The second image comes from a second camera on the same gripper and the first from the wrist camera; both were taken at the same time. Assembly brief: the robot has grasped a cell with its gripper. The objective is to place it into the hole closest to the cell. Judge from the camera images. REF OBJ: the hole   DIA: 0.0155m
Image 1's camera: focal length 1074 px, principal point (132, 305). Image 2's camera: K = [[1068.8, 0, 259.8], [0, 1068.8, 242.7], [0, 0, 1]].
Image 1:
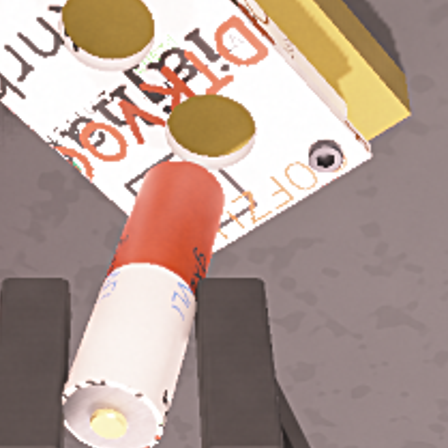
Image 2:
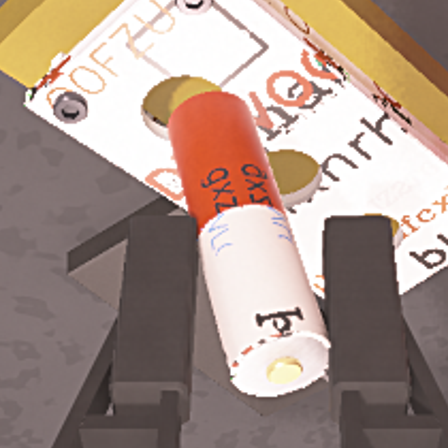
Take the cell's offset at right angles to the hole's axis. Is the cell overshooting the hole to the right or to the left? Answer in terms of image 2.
right
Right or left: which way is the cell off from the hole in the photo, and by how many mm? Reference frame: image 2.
Right, 3.9 mm
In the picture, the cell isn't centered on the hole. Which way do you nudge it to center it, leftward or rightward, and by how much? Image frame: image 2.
Leftward, 3.9 mm
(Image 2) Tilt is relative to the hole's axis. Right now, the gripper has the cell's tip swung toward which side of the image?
Left
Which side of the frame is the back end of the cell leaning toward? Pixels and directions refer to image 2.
Right
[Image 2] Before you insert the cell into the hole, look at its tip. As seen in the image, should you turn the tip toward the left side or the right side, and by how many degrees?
The right side, 7 degrees
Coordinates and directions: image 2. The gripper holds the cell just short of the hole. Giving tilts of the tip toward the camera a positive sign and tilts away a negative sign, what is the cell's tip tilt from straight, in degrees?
+2°
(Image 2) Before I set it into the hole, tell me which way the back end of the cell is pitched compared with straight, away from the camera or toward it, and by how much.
Away from the camera by 2°
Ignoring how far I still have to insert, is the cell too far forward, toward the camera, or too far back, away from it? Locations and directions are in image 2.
It's too far forward.
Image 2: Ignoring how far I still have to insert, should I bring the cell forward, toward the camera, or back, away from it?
I should bring it back.
